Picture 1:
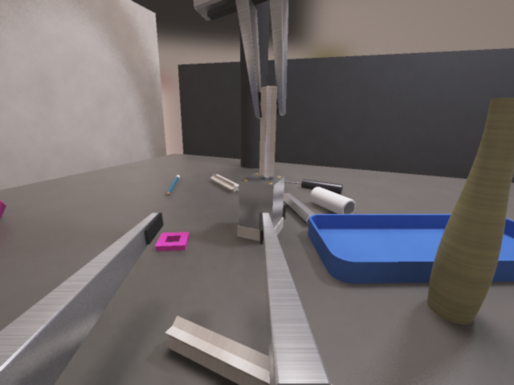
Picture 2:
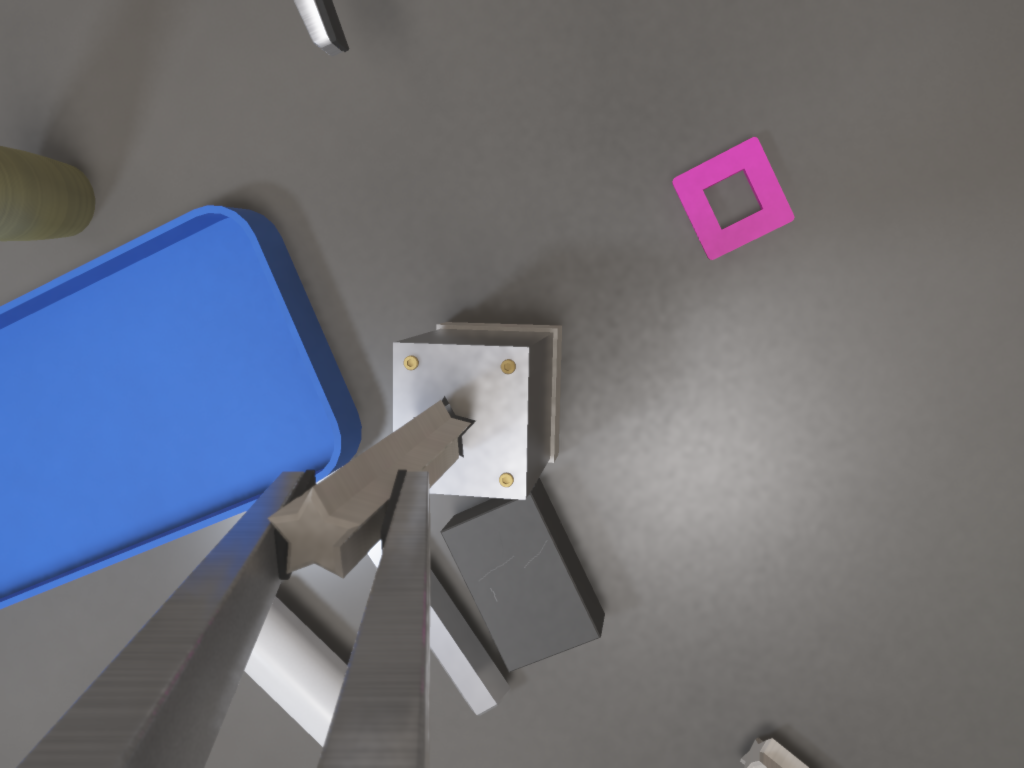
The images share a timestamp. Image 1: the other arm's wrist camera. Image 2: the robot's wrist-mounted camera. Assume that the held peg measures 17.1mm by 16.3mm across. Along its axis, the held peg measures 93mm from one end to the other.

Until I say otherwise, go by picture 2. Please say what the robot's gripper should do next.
It's lined up and straight, so guide it straight in.
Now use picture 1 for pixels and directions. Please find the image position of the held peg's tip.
(267, 175)
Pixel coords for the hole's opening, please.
(267, 178)
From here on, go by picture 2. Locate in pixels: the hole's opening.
(444, 429)
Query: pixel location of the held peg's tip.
(441, 430)
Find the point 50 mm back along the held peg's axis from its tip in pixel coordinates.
(386, 476)
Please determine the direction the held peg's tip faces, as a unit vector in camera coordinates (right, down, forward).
[0.17, -0.16, 0.97]
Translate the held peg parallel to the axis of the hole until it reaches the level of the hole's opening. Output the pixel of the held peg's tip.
(444, 428)
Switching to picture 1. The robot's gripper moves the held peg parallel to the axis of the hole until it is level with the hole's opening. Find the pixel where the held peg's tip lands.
(267, 178)
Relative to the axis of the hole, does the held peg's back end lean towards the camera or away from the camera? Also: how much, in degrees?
Away, 0.8°
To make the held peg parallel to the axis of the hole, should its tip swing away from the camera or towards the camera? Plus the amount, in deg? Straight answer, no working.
Away, 0.8°
